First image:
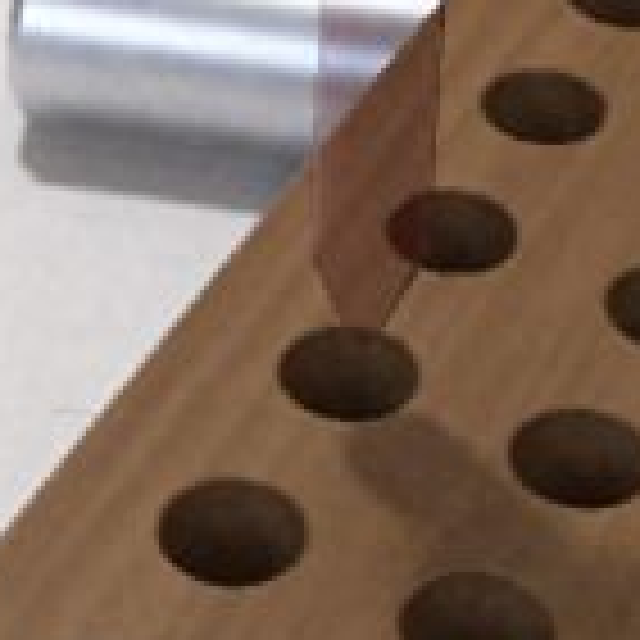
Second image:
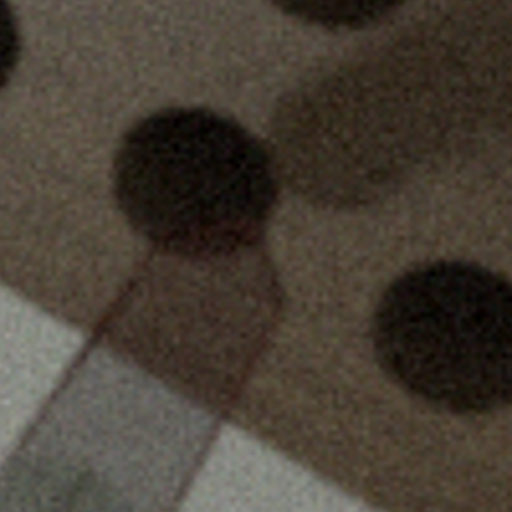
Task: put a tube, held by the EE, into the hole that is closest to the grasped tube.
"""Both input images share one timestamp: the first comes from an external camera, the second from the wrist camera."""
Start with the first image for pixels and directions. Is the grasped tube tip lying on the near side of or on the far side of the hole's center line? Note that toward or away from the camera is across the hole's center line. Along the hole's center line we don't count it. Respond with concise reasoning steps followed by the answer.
The first image: tip at (362, 335), hole at (349, 370)
The second image: tip at (244, 234), hole at (193, 184)
Let g be the gap along the axis, d the offset away from the first image's camera, and s the offset to the right in the first image
s ≈ 1.0 mm
In the first image it looks 3.0 mm out along the axis: 0.75 g + 0.66 d = 3.0
In the second image it looks 4.7 mm across the axis (right is positive): -0.95 d - 0.32 s = 4.7
Solving: g = 8.7 mm, d = -5.3 mm
=> Near side

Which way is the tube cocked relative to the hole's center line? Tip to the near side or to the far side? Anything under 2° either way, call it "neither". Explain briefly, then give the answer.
If it were straight, the tube would be seen about 49° from end-on
It's seen about 54° from end-on
Its back end leans 54 - 49 = 5° to the far side, so its tip points to the near side
=> Near side
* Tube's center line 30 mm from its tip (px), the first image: (380, 35)
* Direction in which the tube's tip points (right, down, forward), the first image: [-0.04, 0.91, 0.40]
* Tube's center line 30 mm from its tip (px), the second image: (120, 438)
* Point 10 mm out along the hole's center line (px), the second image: (166, 242)
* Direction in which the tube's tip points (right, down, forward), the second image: [0.39, -0.27, 0.88]
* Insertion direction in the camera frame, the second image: [0.32, -0.28, 0.91]
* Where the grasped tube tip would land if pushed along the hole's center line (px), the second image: (265, 184)
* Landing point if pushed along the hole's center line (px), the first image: (358, 412)
